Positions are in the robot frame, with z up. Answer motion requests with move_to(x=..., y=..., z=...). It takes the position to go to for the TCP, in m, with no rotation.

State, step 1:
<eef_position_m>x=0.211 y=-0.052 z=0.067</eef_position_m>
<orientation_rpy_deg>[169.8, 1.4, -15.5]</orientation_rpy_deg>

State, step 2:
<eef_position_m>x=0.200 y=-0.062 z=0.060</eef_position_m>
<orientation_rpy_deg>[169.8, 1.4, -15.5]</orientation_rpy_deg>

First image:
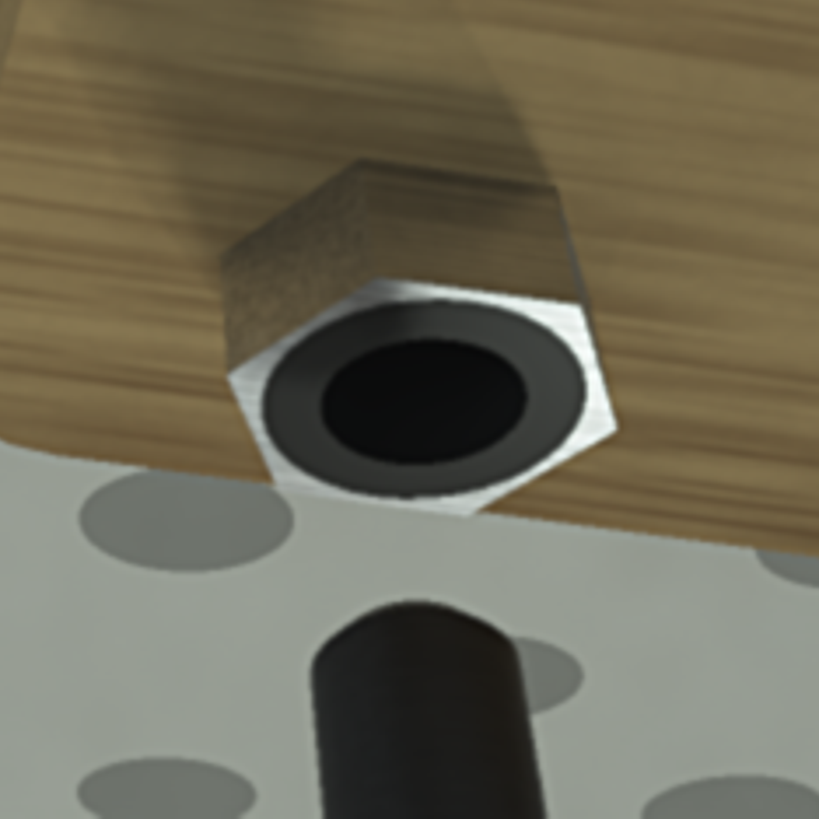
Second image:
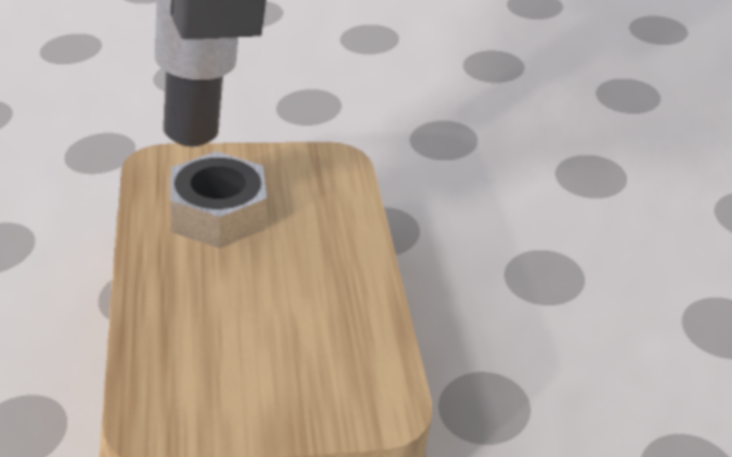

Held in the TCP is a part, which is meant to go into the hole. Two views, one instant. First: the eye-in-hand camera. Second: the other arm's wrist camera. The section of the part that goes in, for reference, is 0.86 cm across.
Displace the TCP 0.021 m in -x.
move_to(x=0.179, y=-0.062, z=0.060)

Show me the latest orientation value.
[169.8, 1.4, -15.5]
